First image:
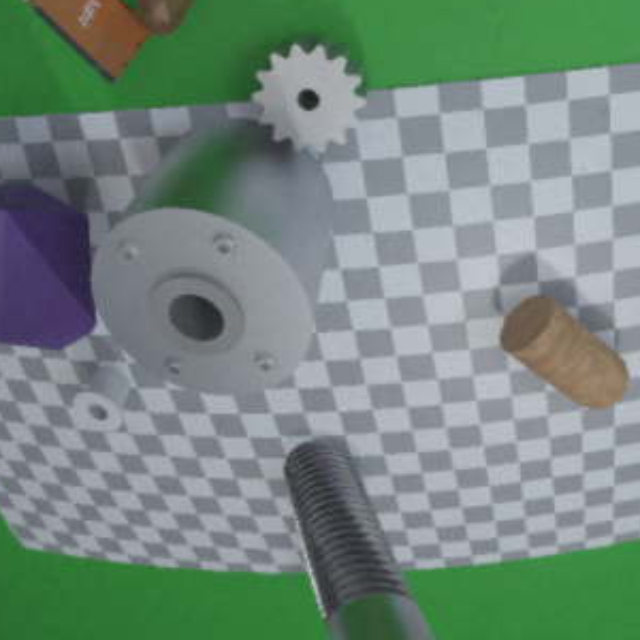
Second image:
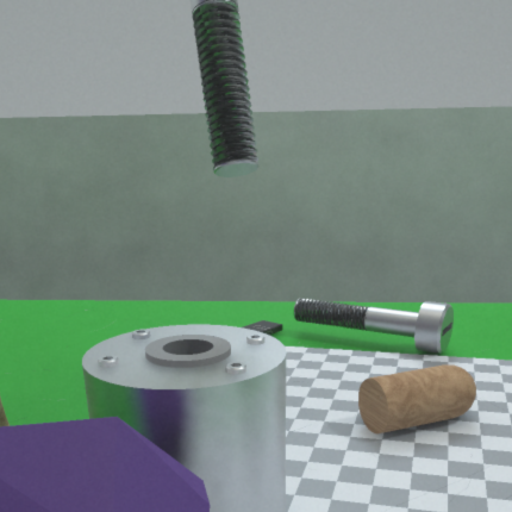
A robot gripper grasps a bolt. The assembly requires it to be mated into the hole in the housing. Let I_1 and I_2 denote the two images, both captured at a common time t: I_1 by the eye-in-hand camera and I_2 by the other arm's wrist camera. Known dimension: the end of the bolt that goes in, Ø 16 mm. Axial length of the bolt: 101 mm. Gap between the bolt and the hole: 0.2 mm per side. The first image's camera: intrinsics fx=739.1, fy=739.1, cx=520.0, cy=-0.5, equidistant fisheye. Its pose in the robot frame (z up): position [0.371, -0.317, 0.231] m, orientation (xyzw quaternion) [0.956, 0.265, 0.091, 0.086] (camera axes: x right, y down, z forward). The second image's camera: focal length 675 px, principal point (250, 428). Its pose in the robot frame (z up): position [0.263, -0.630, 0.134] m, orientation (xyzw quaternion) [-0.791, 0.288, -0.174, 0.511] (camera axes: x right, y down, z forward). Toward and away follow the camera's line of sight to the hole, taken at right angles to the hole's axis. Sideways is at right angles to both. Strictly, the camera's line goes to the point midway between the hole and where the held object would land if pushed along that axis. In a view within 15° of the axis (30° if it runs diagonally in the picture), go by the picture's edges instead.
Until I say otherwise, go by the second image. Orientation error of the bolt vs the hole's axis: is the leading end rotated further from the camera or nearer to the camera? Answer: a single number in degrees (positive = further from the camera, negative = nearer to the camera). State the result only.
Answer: -20

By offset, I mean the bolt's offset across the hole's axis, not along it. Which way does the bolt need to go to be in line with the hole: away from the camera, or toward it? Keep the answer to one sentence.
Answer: It needs to go toward the camera.

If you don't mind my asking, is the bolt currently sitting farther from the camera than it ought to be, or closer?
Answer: farther

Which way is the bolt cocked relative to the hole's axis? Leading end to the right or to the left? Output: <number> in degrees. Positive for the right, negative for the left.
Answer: +6

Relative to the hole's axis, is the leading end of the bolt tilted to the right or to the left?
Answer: right
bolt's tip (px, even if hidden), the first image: (318, 466)
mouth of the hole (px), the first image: (196, 318)
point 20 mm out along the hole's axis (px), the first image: (177, 363)
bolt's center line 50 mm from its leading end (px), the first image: (373, 620)
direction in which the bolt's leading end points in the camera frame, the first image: [-0.40, 0.02, 0.92]
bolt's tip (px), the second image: (236, 170)
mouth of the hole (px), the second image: (188, 346)
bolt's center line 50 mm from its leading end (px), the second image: (215, 16)
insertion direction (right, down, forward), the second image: [0.02, 0.91, 0.42]
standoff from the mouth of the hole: 50 mm
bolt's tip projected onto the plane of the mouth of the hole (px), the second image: (240, 316)
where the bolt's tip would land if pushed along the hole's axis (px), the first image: (335, 332)
